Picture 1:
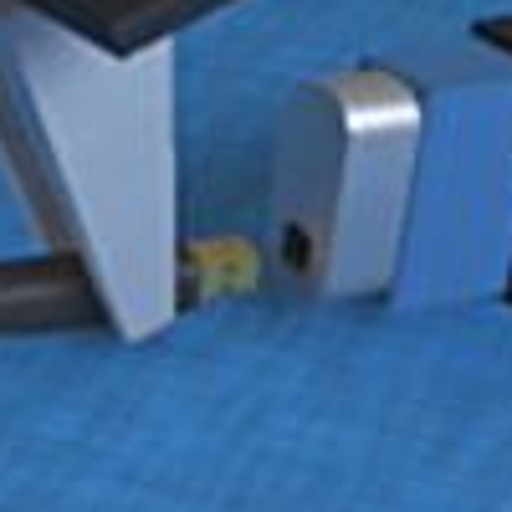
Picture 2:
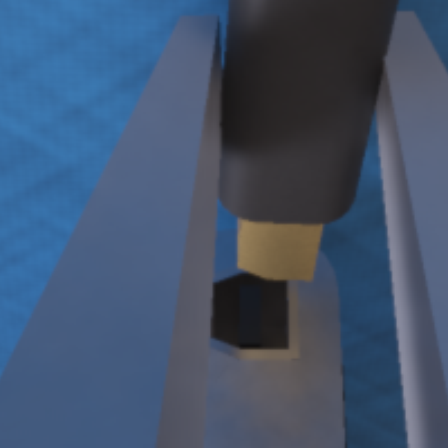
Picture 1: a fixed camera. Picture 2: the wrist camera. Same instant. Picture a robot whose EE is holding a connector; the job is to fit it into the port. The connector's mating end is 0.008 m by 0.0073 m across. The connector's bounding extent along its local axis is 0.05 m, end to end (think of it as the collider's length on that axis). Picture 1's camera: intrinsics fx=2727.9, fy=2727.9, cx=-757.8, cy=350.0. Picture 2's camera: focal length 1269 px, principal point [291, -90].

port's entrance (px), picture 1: [296, 248]
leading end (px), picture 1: [248, 265]
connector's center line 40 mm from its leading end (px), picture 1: [32, 295]
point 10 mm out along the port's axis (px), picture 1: [245, 256]
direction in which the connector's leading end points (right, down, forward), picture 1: [0.98, -0.13, 0.15]
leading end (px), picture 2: [274, 244]
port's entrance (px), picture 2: [250, 310]
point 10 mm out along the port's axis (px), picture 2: [249, 259]
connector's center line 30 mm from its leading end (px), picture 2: [303, 48]
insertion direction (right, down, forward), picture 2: [-0.02, 0.71, 0.70]
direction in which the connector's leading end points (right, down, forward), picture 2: [-0.09, 0.72, 0.68]
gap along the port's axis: 7.4 mm
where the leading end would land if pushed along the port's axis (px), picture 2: [273, 282]
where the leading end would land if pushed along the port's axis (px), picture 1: [285, 259]

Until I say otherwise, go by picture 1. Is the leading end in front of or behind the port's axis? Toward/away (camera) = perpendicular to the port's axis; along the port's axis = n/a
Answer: behind

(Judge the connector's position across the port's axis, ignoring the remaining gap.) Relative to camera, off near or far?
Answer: Far

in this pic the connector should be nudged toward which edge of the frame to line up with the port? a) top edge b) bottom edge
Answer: a

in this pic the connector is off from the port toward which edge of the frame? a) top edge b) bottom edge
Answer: b

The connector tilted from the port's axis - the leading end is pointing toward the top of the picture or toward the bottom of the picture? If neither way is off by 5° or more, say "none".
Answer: none

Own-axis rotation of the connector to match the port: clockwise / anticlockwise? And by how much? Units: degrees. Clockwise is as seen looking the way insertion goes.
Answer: 0.0°

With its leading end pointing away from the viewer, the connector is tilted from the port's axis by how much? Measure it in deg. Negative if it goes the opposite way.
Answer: -4.1

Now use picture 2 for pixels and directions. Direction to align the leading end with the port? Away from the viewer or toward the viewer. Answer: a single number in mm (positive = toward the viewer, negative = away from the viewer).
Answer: 3.1

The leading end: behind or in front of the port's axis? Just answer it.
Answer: behind
